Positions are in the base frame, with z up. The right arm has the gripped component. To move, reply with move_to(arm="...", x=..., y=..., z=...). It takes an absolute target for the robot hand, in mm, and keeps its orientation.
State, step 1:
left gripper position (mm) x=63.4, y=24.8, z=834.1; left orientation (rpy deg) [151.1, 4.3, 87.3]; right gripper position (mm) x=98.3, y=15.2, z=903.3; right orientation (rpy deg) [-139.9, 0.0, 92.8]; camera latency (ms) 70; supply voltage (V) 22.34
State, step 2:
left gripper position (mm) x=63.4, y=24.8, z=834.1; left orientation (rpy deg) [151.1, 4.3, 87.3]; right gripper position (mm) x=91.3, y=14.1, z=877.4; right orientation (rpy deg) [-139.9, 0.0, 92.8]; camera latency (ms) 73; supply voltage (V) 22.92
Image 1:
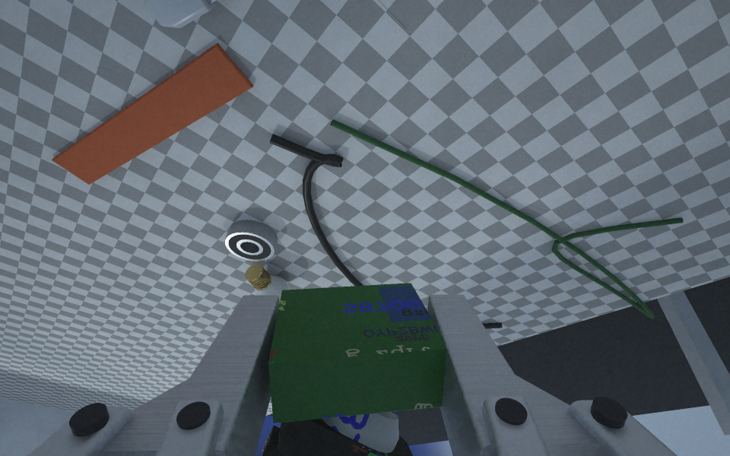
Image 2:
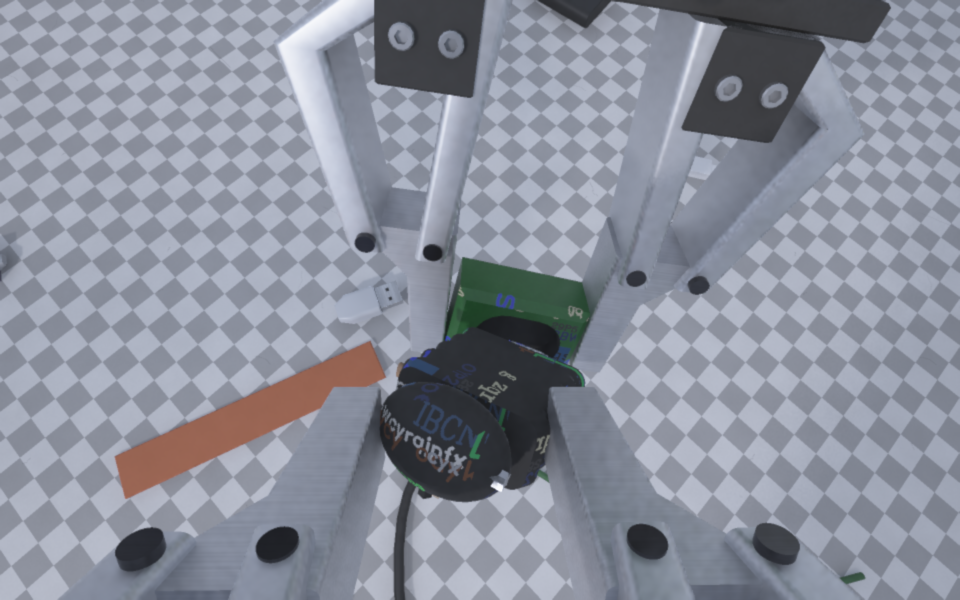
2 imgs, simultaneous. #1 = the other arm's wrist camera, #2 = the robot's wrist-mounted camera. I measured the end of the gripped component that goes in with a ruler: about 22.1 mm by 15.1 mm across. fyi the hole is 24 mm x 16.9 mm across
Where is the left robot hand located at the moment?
x=63.4, y=24.8, z=834.1
